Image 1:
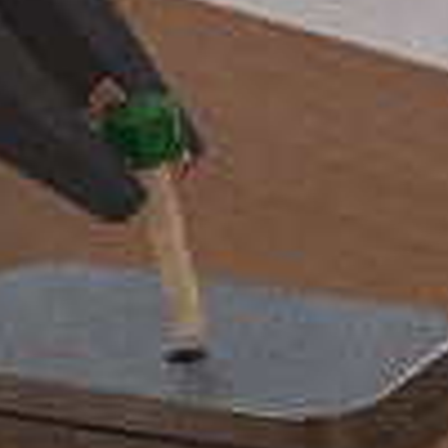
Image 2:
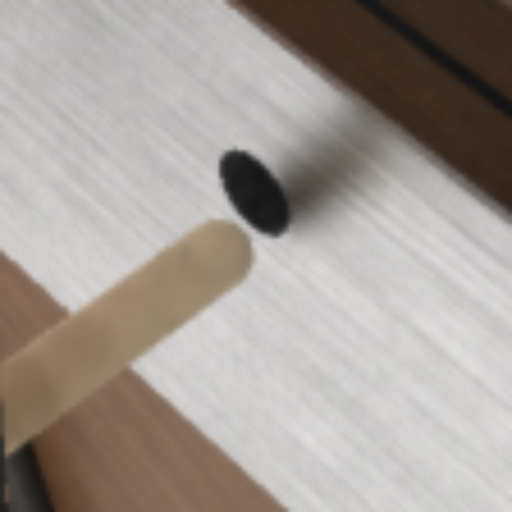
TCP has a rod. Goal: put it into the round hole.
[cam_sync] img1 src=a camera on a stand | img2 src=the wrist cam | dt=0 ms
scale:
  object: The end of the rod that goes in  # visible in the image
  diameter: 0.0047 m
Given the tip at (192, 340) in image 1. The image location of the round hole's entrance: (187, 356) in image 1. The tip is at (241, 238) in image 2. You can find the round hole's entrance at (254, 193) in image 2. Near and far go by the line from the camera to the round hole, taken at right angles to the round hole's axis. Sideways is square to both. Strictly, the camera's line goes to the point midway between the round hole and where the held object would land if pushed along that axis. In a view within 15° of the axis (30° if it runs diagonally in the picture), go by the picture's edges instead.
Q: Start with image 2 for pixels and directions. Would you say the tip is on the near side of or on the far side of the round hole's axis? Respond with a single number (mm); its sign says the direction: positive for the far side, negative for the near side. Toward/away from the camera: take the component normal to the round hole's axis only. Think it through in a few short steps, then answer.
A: Image 2: tip at (241, 238), round hole at (254, 193)
Image 1: tip at (192, 340), round hole at (187, 356)
Let g be the gap along the axis, d the offset away from image 2's camera, and s the offset downward in image 2
s ≈ 2.0 mm
In image 2 it looks 2.4 mm out along the axis: 0.86 g + 0.51 d = 2.4
In image 1 it looks 1.1 mm across the axis (right is positive): 0.91 d - 0.42 s = 1.1
Solving: g = 1.5 mm, d = 2.1 mm
Final answer: 2.1
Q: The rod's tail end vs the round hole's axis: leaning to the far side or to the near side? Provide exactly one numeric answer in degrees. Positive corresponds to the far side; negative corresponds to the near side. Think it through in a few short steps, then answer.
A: Tip at (241, 238)
20 mm back along its center line: (24, 394)
If it were straight, that would be at (12, 397)
The difference has a component of 11.0 px to the near side
At about 6.62 px/mm, that's 11.0 / 6.62 = 1.7 mm
Its tail end leans asin(1.7 / 20) = 5° that way, so its tip points to the far side
Final answer: -5
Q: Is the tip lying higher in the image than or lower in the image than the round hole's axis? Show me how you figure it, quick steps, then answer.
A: Tip at (241, 238), round hole at (254, 193)
Gap along the axis ≈ 1.5 mm
Pushed straight in, it lands at (257, 227)
Its miss has a component of 29.6 px toward the bottom of the picture
Scale that way ≈ 15.12 px/mm
Offset = 29.6 / 15.12 = 2.0 mm
Final answer: lower
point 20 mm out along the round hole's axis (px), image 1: (168, 230)
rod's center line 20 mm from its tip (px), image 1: (162, 216)
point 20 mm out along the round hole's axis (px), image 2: (25, 350)
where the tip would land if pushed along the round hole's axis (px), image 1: (194, 349)
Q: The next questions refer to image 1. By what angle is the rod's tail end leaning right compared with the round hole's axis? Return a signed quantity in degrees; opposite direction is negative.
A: -5
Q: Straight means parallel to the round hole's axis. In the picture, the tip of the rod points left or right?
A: right
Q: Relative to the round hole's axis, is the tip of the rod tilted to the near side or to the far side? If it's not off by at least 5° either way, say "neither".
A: neither
